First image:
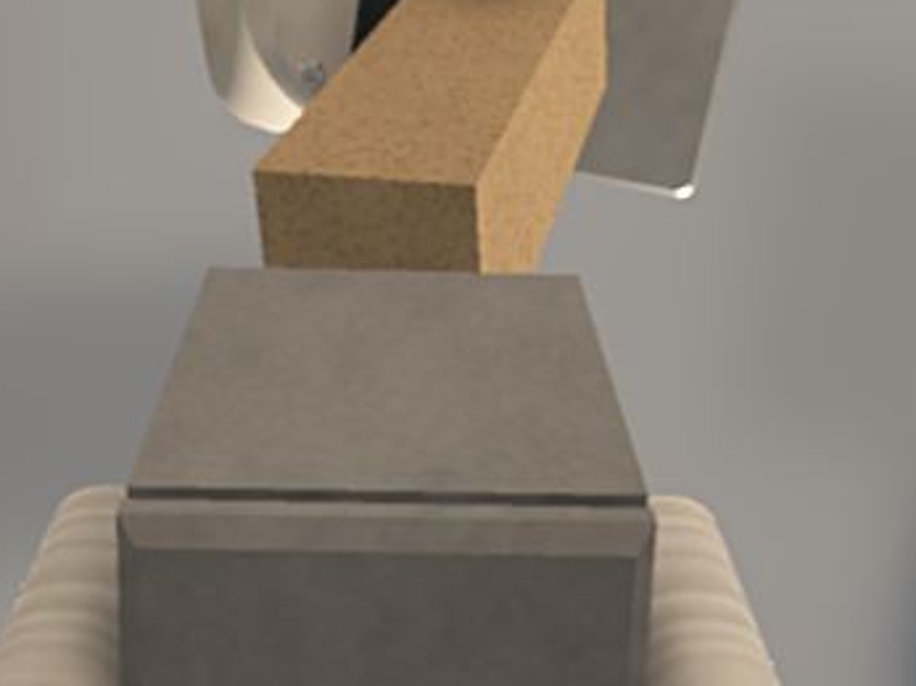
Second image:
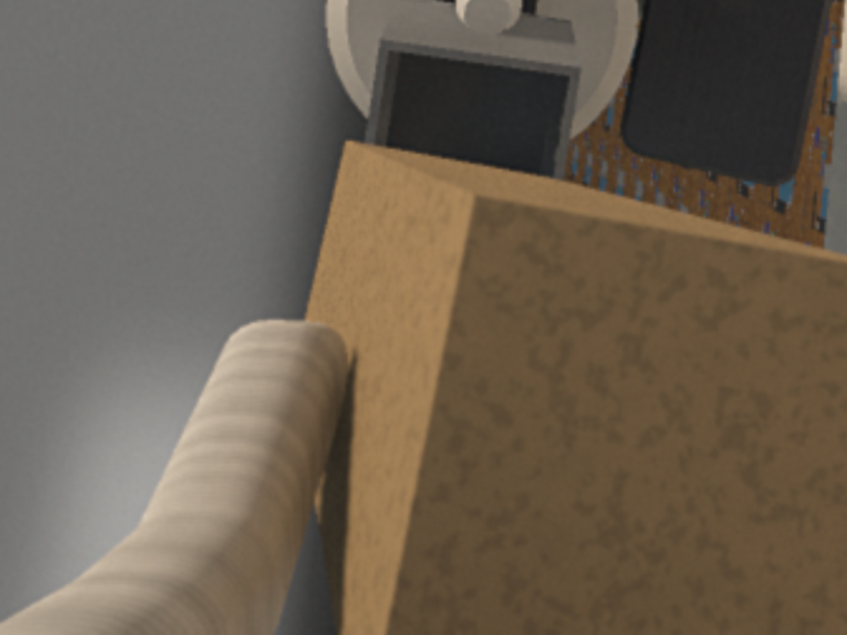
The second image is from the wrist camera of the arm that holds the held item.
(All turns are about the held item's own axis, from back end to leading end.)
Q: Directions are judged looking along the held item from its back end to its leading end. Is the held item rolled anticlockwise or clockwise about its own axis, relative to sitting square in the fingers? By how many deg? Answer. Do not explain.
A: clockwise, 9 degrees
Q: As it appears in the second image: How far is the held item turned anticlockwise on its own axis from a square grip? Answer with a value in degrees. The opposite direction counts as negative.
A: -9
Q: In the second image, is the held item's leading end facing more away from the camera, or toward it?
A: away
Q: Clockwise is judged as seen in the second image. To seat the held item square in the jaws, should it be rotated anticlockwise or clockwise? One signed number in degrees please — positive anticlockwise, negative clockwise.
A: 9
